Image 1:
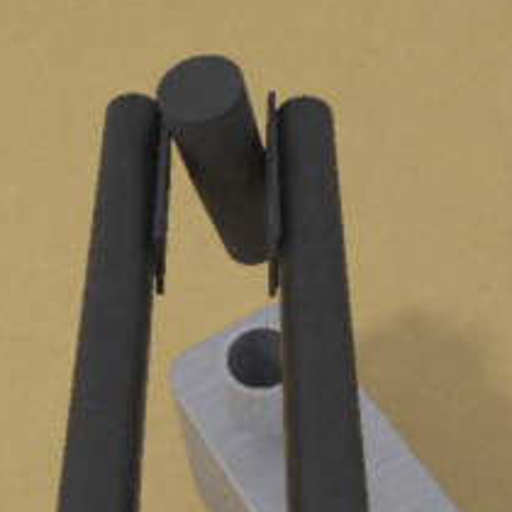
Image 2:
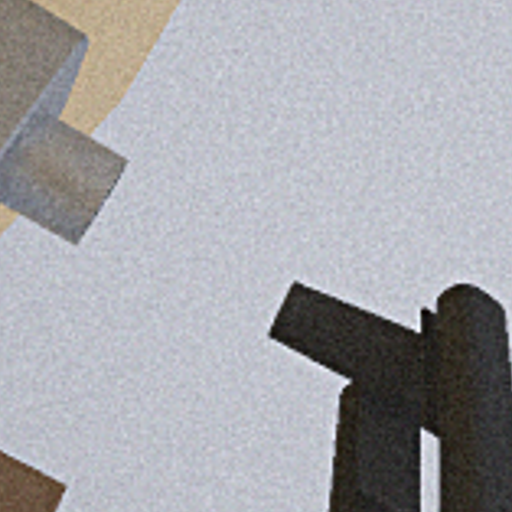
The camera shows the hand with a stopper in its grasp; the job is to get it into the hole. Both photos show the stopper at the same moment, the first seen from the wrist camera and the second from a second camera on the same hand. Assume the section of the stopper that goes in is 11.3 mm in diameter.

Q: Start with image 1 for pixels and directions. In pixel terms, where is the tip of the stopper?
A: (254, 240)

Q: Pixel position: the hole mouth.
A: (261, 357)

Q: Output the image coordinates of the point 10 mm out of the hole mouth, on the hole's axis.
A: (256, 324)

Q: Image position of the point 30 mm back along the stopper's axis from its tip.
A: (208, 113)

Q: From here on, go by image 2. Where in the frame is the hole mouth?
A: (102, 203)

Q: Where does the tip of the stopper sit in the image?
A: (280, 308)

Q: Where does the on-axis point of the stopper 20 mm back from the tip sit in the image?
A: (398, 364)

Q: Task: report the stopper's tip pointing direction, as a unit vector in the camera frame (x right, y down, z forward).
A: [-0.89, -0.44, -0.13]

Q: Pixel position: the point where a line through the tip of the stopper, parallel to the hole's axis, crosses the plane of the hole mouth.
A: (102, 204)

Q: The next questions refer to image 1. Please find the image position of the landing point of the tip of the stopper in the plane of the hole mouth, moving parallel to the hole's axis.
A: (269, 348)

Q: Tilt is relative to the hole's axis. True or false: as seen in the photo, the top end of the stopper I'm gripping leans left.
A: True

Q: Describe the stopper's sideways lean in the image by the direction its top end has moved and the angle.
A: Left, 7°

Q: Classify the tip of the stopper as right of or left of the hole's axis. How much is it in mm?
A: Right, 1.5 mm

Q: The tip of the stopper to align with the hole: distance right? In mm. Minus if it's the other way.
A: -1.5

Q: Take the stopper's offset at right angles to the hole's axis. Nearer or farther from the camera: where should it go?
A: nearer

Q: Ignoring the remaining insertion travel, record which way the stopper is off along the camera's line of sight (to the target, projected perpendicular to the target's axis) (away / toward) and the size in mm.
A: Away, 1.6 mm
